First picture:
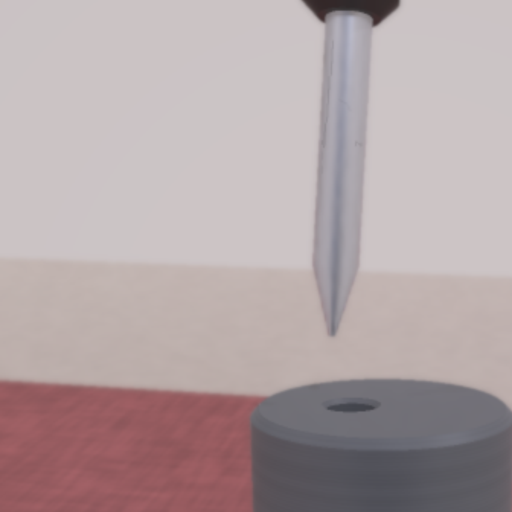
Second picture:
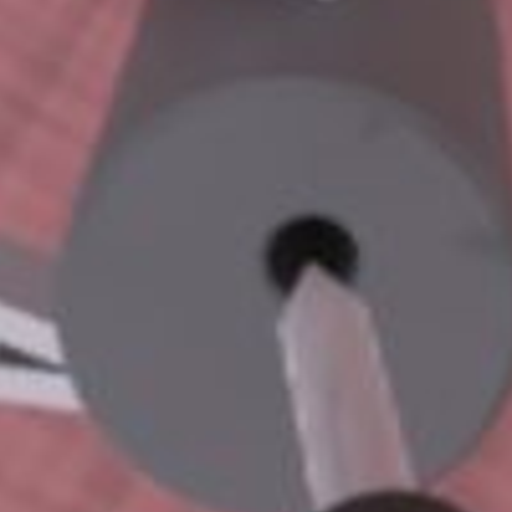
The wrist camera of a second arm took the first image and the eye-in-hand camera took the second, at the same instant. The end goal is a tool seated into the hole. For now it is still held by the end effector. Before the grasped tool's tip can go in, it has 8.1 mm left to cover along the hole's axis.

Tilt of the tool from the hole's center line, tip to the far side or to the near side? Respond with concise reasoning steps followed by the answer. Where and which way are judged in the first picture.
If it were straight, the tool would be seen about 81° from end-on
It's seen about 89° from end-on
Its tail end leans 89 - 81 = 8° to the far side, so its tip points to the near side
=> near side

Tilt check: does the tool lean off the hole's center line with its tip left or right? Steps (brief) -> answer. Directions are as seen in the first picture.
Tip at [331, 336]
30 mm back along its center line: [346, 71]
If it were straight, that would be at [328, 61]
The difference has a component of 17.4 px right
At about 9.08 px/mm, that's 17.4 / 9.08 = 1.9 mm
Its tail end leans asin(1.9 / 30) = 4° that way, so its tip points left
=> left
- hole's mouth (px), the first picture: [351, 404]
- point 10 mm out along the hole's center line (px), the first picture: [350, 319]
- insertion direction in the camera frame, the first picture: [0.00, 0.98, 0.19]
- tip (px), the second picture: [311, 270]
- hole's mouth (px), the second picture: [312, 262]
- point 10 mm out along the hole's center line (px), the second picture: [308, 314]
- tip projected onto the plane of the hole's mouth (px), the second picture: [315, 229]
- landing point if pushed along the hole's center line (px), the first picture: [332, 405]
